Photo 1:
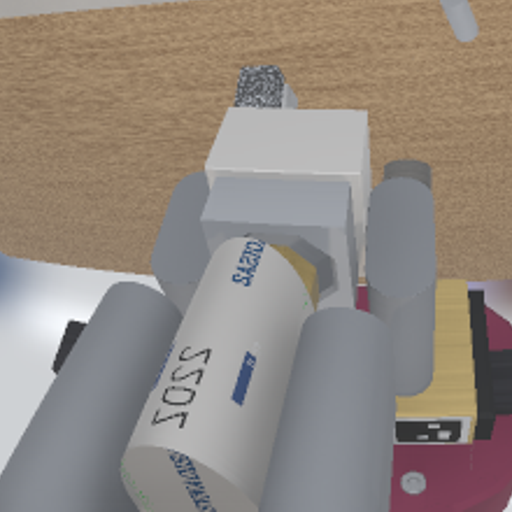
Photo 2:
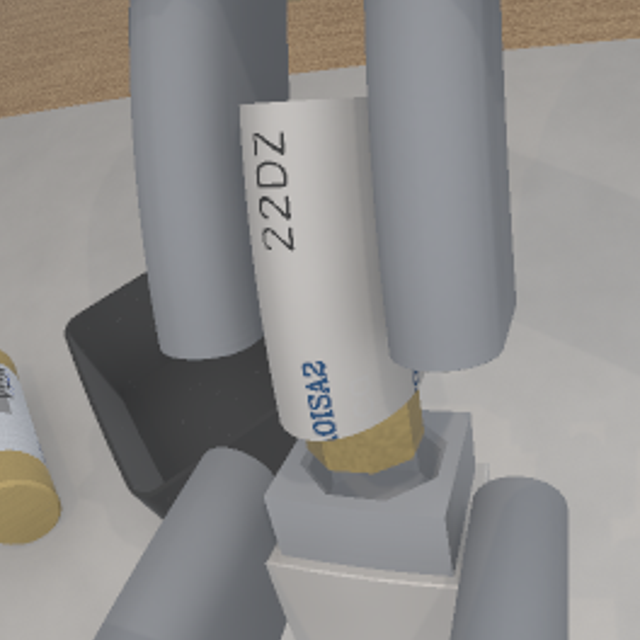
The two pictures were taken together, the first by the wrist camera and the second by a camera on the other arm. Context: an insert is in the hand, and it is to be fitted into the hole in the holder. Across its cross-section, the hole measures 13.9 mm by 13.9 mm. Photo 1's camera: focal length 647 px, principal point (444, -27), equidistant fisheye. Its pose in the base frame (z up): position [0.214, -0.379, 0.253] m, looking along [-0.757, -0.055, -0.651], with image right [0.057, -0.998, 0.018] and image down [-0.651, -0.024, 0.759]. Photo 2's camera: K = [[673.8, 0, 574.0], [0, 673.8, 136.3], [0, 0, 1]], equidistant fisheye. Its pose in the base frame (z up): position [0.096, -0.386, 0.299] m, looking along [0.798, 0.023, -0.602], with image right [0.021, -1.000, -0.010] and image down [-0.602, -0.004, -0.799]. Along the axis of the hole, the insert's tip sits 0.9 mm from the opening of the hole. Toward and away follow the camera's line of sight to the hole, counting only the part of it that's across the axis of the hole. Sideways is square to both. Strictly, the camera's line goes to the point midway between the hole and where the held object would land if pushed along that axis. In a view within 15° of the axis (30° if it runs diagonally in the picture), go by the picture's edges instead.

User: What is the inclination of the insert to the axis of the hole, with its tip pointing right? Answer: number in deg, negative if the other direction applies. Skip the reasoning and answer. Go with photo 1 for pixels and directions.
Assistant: +4
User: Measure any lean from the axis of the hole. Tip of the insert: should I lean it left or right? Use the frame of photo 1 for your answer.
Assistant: Left.
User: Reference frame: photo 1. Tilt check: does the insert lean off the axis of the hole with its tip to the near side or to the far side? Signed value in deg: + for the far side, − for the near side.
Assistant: +6
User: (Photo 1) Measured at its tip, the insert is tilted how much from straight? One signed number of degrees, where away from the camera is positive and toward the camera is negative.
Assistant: +6°
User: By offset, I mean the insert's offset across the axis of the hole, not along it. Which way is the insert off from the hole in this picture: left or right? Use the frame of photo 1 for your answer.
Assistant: left
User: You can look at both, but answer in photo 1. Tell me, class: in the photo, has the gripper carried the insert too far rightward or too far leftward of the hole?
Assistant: It has carried it too far leftward.
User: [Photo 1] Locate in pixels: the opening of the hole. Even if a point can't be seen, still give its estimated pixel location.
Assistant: (281, 272)
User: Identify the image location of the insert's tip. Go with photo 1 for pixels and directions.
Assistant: (274, 276)
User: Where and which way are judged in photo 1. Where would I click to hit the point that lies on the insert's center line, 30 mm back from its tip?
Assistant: (216, 460)
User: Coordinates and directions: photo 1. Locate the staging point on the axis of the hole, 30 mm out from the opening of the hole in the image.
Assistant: (245, 471)
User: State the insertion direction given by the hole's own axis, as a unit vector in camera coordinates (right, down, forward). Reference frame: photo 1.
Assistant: [-0.04, -0.39, 0.92]
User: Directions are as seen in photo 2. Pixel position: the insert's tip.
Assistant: (366, 445)
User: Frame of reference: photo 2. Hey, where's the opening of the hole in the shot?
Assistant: (373, 453)
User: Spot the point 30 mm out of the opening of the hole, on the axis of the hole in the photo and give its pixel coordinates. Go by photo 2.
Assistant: (340, 189)
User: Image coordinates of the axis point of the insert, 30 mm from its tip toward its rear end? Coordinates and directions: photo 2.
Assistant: (332, 172)
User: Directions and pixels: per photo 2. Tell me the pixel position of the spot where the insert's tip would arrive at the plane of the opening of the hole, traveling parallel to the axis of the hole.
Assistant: (368, 452)
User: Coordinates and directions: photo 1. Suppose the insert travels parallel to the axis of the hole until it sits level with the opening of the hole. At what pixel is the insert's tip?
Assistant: (275, 271)
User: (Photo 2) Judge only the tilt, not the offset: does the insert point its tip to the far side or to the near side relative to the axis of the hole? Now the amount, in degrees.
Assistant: near side, 7°
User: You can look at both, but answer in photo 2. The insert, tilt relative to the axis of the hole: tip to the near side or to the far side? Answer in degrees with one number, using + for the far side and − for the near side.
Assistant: -7
